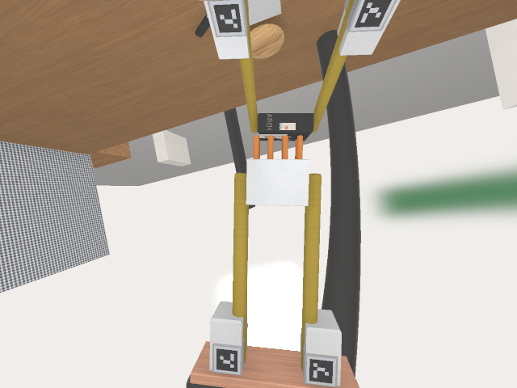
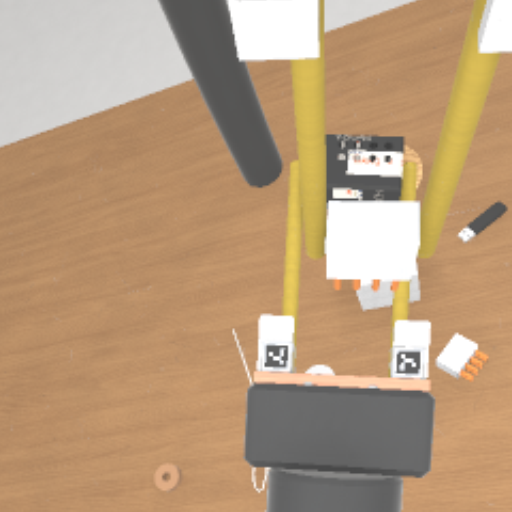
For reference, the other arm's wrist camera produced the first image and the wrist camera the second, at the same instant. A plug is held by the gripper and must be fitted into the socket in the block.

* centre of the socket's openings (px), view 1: [277, 138]
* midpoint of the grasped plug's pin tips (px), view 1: [277, 138]
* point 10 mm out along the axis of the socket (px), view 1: [277, 148]
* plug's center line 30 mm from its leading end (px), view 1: [276, 190]
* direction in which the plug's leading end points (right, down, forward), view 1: [0.02, -1.00, -0.03]
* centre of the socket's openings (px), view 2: [365, 150]
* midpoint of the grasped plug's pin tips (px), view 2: [366, 279]
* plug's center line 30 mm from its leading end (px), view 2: [371, 235]
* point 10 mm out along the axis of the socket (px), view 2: [366, 135]
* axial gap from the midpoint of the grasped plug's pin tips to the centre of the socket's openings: 24 mm
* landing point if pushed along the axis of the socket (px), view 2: [362, 306]
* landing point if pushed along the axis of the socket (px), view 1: [278, 96]
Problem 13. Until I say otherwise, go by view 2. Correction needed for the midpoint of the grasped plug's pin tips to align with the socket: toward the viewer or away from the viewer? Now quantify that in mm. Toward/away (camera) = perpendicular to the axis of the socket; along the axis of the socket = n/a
away, 89 mm
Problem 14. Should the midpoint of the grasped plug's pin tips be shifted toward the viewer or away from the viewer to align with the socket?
away
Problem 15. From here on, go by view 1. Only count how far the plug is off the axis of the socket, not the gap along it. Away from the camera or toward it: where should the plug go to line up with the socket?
Away from it
